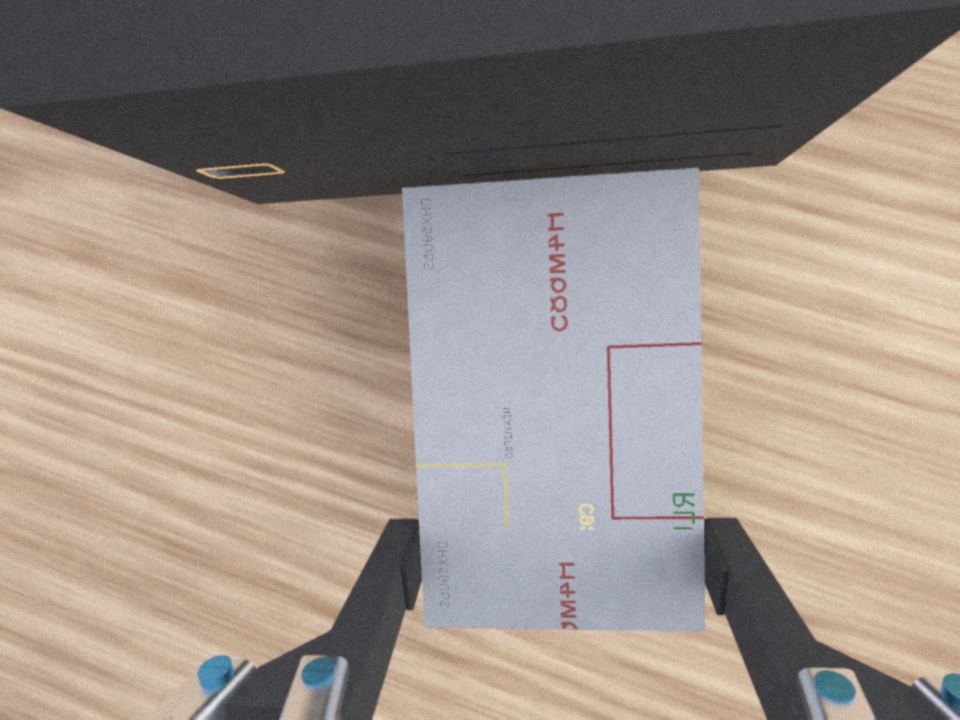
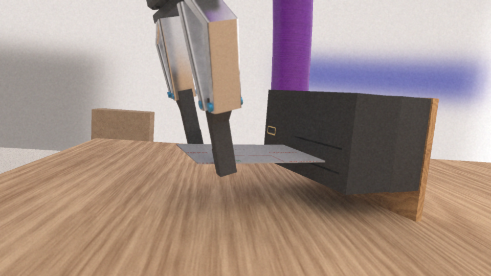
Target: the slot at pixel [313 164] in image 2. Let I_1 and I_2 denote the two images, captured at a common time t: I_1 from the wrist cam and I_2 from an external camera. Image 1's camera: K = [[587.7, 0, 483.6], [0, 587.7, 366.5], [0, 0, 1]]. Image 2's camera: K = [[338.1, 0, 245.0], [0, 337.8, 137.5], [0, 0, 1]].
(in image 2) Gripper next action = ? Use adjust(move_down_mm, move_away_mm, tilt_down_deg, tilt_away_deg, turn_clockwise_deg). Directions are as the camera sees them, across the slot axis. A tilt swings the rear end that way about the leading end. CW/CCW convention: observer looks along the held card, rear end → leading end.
adjust(8.4, -9.0, 0, 0, -2)
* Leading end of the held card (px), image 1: (546, 178)
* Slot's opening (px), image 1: (602, 164)
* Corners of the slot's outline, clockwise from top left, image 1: (466, 174), (747, 152), (745, 154), (467, 176)
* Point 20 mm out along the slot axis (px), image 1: (605, 270)
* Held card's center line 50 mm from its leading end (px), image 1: (555, 446)
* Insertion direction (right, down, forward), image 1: [-0.04, -1.00, -0.07]
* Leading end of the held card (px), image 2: (302, 152)
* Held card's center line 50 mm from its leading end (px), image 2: (238, 152)
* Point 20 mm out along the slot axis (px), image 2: (289, 164)
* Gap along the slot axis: 3.2 mm
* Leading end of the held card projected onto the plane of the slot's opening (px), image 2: (306, 152)
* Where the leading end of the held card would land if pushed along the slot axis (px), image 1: (545, 160)
